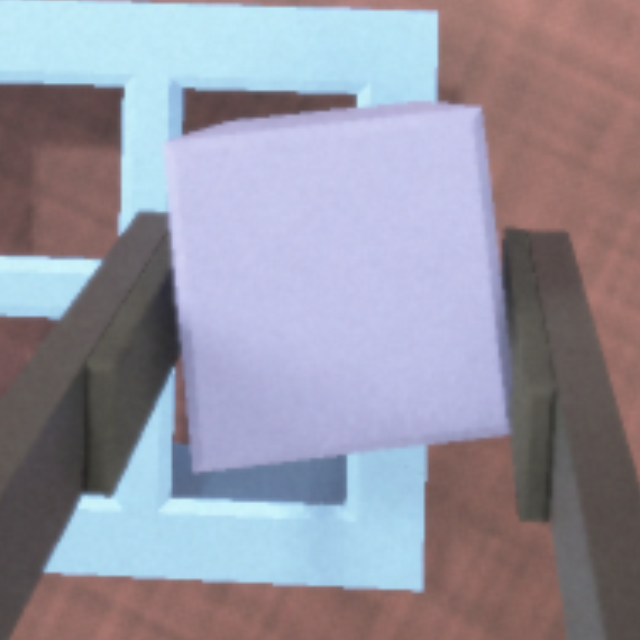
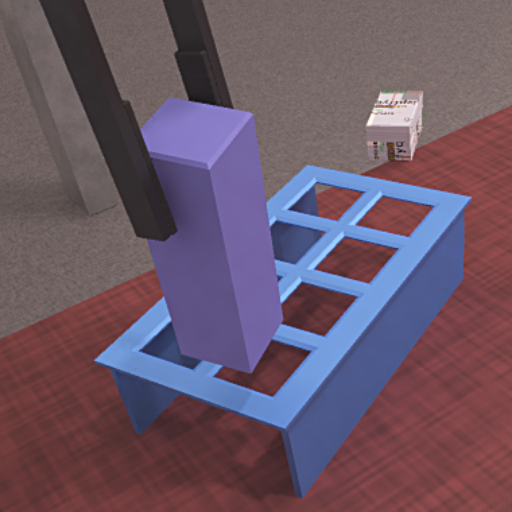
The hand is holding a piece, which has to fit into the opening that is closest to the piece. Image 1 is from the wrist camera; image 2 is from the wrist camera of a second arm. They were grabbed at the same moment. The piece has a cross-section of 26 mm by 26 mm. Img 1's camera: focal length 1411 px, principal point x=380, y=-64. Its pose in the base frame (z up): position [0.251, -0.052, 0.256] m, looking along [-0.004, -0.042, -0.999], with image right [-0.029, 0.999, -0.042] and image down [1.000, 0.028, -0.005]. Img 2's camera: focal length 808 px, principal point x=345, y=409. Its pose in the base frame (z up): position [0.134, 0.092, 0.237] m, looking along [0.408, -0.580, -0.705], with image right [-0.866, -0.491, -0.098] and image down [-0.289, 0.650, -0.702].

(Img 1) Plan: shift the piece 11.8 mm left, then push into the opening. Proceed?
No. Swing the piece's rear end 5° left and 6° down in the image, pivoting on its leading end. Twist it 8° clockwise, as seen from its rear end. Then make that move, and slide it straight in.
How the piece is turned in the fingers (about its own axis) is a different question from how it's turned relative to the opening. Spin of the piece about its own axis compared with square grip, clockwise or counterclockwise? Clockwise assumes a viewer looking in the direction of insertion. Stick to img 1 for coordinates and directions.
counterclockwise
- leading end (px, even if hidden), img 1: x=334, y=206
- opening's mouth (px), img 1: x=266, y=179
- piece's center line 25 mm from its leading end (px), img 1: x=335, y=223
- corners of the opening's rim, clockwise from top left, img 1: x=181, y=88, x=357, y=94, x=352, y=271, x=176, y=264
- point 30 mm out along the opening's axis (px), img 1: x=238, y=218
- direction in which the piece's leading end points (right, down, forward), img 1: [-0.04, 0.11, 0.99]
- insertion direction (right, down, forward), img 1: [0.04, 0.00, 1.00]
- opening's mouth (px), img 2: x=262, y=361
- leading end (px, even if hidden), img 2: x=233, y=338
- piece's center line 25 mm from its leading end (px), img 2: x=221, y=284
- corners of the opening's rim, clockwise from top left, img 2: x=252, y=331, x=311, y=349, x=272, y=395, x=212, y=374
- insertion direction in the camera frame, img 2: [0.10, 0.70, 0.71]
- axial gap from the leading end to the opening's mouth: 20.5 mm
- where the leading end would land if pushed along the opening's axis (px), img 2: x=244, y=382
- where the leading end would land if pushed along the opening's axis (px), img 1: x=344, y=181
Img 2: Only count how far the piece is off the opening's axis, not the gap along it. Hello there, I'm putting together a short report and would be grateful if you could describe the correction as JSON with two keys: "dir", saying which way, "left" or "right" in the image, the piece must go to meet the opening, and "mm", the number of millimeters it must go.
{"dir": "right", "mm": 7.9}
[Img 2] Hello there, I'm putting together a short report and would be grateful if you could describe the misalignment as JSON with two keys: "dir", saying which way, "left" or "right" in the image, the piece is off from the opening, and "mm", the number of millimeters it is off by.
{"dir": "left", "mm": 7.9}
